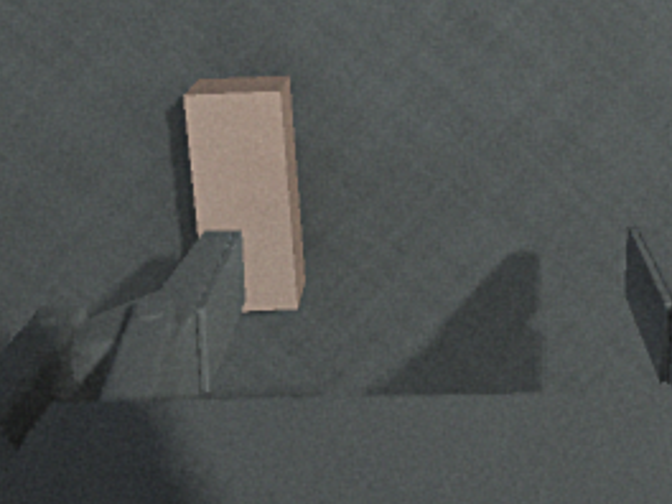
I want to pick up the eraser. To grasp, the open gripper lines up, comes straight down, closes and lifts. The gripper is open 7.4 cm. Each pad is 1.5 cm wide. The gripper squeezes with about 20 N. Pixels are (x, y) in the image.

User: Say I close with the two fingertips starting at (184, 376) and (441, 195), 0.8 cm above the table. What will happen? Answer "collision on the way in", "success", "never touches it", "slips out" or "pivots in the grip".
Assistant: slips out
